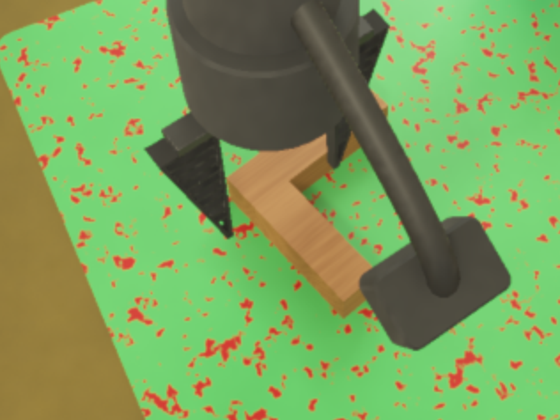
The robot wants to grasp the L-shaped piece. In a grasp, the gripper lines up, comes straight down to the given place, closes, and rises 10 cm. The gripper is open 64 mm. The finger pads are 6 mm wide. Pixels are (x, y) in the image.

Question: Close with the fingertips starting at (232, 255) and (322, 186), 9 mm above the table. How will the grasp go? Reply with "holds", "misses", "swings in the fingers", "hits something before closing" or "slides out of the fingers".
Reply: holds
